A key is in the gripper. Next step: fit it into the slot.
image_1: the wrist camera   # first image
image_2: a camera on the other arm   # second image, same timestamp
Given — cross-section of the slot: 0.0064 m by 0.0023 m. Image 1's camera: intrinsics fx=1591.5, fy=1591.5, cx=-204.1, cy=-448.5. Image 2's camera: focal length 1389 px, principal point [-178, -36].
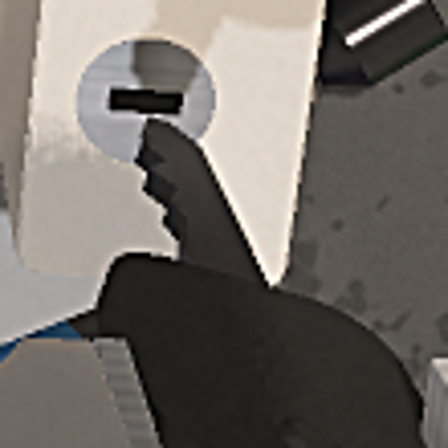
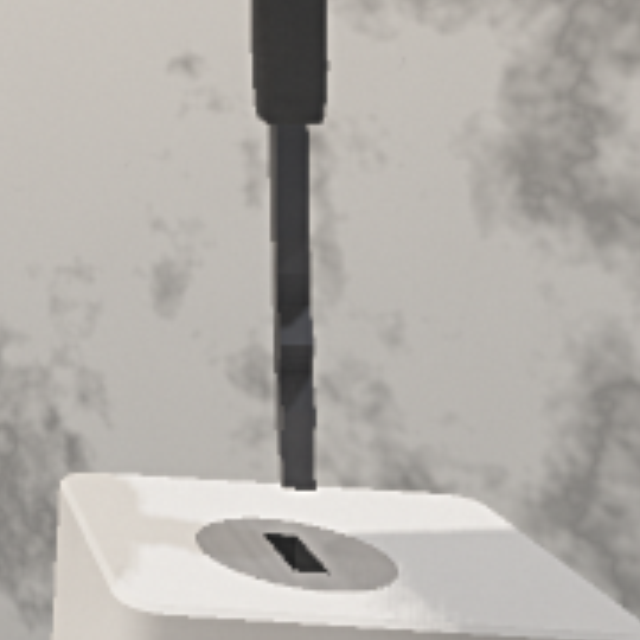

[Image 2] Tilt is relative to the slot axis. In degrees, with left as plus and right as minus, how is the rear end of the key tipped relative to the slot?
+4°

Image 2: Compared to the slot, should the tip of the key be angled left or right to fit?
Left.
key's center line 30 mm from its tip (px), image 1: [258, 362]
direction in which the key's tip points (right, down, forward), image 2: [0.00, 1.00, -0.07]
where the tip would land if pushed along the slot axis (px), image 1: [145, 101]

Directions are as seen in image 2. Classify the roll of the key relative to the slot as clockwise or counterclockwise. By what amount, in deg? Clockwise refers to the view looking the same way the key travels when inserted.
clockwise, 13°
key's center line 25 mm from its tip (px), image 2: [286, 88]
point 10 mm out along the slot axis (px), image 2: [301, 392]
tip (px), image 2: [297, 485]
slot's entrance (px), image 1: [145, 101]
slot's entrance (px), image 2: [294, 553]
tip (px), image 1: [154, 128]

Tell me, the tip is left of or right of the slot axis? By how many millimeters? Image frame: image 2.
0.0 mm
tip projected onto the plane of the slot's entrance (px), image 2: [294, 553]
